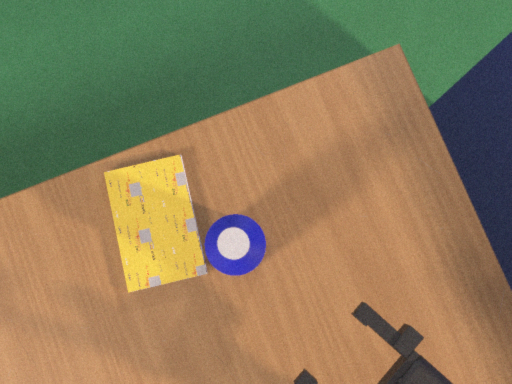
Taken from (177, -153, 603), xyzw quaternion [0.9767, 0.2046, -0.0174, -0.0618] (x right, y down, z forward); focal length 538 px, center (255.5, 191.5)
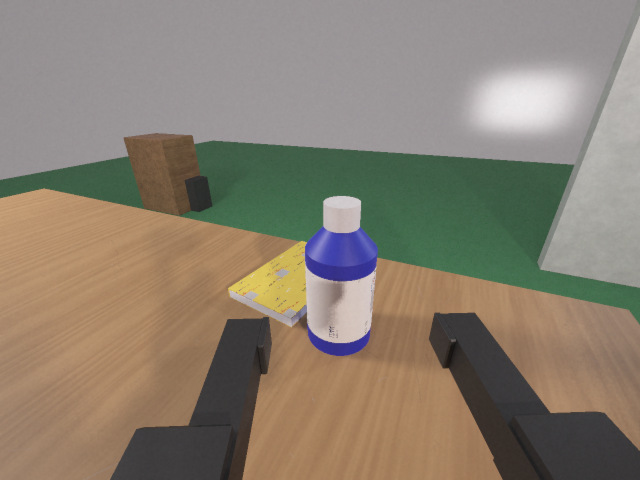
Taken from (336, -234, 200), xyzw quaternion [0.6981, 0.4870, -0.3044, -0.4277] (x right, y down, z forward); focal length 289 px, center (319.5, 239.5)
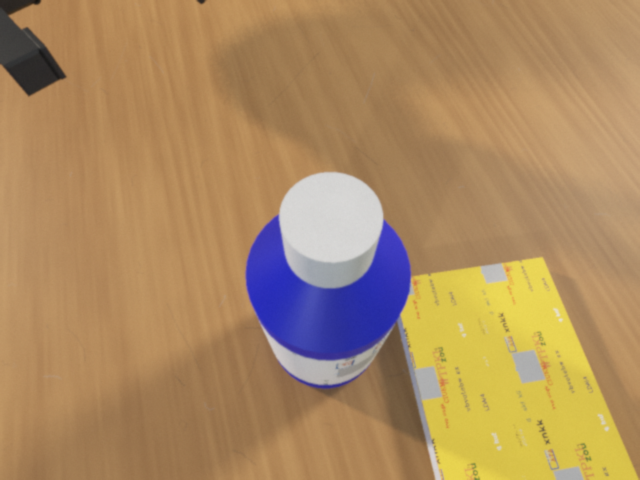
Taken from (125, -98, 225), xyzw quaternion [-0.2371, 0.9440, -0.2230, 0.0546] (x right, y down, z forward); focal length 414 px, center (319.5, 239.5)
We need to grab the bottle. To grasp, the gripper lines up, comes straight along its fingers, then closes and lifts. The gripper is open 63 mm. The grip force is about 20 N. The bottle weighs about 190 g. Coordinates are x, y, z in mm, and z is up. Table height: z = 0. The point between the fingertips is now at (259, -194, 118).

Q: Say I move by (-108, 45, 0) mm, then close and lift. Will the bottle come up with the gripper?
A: Yes.

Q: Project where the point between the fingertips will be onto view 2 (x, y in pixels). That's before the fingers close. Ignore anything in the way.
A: (343, 215)
